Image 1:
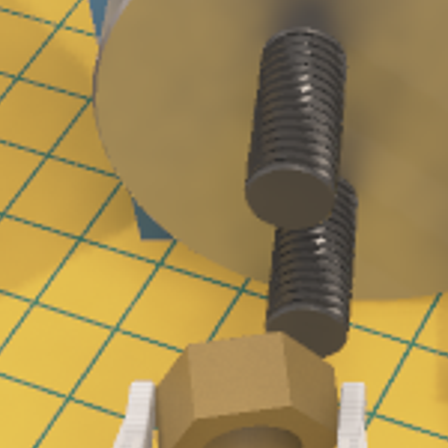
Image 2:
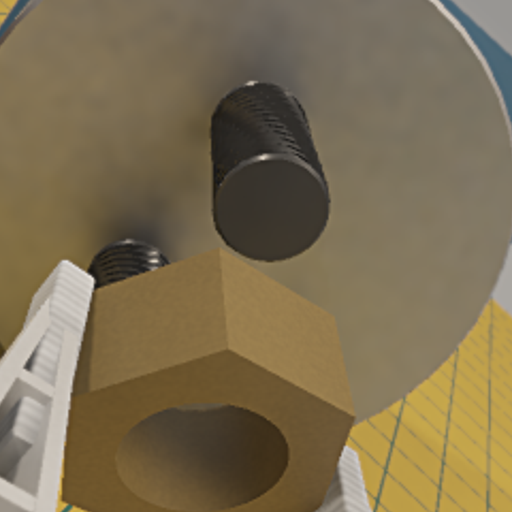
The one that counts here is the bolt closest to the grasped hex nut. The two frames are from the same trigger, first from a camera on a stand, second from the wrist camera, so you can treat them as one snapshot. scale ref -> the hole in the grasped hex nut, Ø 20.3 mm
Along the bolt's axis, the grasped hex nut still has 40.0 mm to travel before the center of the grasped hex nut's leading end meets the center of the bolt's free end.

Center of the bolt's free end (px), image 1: [290, 199]
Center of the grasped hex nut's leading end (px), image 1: [243, 377]
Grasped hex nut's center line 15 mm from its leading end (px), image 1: [250, 442]
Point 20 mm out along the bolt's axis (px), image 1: [282, 270]
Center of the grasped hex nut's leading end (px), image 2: [197, 357]
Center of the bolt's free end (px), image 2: [271, 211]
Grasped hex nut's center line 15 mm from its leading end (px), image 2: [201, 447]
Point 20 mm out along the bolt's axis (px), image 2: [280, 265]
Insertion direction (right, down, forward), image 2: [0.00, -0.51, 0.86]
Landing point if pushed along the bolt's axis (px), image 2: [198, 229]
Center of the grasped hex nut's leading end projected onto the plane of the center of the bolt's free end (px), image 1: [259, 232]
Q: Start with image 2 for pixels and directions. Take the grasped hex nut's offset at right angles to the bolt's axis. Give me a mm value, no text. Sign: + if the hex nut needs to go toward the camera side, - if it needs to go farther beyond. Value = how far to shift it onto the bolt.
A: 2.3
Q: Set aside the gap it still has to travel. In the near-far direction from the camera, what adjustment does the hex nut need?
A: Move it nearer the camera.
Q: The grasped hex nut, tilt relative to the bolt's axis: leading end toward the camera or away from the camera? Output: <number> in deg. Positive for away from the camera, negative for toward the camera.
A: -13
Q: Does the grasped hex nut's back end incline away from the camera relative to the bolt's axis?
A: Yes
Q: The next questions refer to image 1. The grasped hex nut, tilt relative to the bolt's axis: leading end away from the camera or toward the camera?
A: Toward
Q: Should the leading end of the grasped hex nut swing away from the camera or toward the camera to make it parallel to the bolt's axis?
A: Away
